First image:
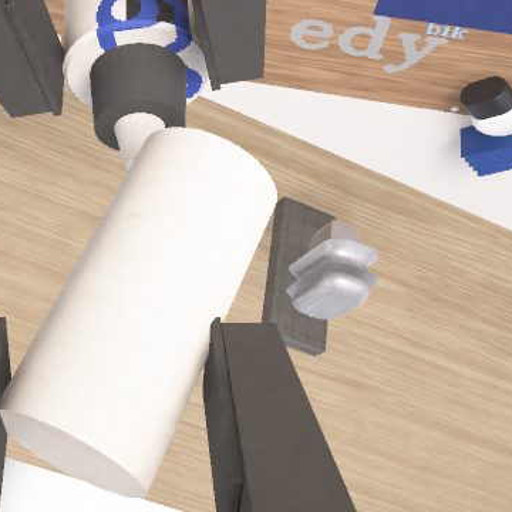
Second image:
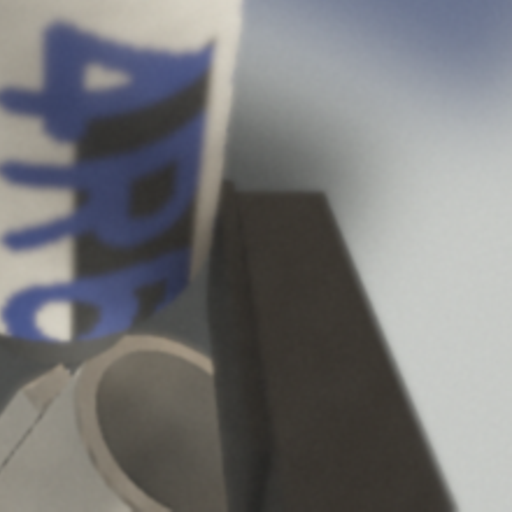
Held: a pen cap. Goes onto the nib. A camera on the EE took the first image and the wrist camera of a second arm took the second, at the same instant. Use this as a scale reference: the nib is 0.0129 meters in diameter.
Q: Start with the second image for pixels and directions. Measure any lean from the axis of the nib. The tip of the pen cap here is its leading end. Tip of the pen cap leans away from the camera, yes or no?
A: Yes
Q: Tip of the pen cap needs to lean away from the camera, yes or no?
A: No
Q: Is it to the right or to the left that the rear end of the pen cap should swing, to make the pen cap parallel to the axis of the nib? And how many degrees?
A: 25 degrees right
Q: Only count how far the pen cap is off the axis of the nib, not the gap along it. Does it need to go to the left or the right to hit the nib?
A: left
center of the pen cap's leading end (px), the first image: (208, 174)
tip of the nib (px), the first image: (140, 165)
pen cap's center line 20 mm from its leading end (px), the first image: (134, 321)
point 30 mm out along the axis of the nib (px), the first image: (146, 404)
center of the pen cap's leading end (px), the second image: (179, 431)
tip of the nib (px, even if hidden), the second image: (56, 337)
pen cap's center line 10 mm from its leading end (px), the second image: (115, 505)
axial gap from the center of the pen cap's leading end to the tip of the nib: 5.2 mm
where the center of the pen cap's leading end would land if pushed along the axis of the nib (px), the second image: (184, 391)
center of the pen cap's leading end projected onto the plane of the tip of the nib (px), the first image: (206, 136)
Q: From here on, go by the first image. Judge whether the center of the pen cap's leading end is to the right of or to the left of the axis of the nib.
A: right
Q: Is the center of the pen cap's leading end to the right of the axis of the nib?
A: yes
